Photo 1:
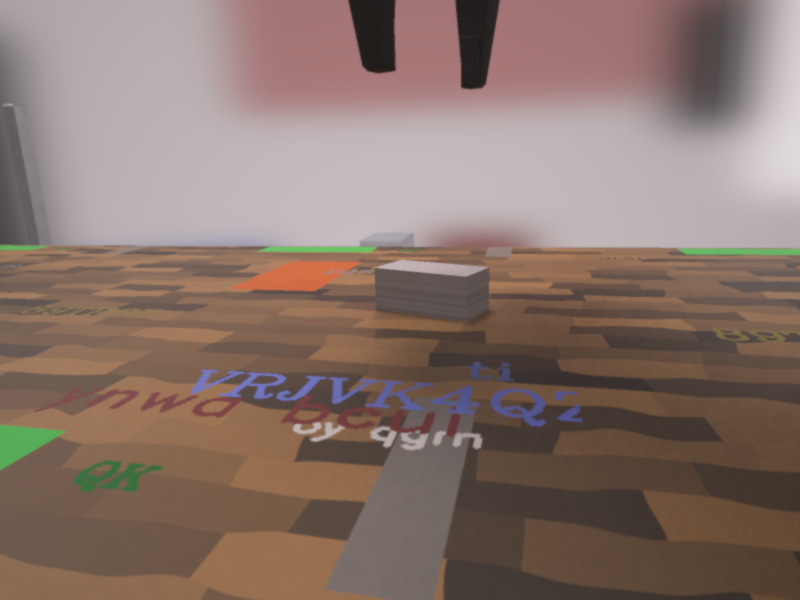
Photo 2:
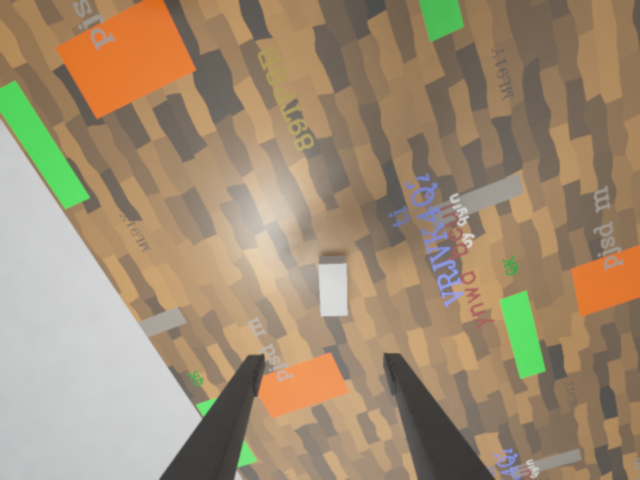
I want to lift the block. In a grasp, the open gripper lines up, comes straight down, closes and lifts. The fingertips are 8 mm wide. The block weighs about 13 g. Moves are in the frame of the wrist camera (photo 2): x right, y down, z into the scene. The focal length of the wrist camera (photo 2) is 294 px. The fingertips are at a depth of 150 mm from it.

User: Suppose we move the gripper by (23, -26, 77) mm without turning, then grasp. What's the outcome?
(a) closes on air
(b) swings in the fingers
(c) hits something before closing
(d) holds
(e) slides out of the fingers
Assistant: d

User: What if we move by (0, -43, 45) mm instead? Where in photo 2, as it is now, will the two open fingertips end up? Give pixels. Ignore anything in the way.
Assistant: (277, 267) and (368, 266)

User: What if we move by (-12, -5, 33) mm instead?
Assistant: (255, 329) and (352, 328)

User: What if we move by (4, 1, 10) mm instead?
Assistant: (275, 353) and (385, 352)

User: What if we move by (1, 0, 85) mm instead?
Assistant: (286, 316) and (361, 315)

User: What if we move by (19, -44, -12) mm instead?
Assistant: (301, 276) and (429, 274)

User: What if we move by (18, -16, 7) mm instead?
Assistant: (301, 325) and (414, 323)

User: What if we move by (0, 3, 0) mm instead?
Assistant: (265, 365) and (382, 364)

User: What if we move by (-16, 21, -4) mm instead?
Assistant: (231, 404) and (352, 403)
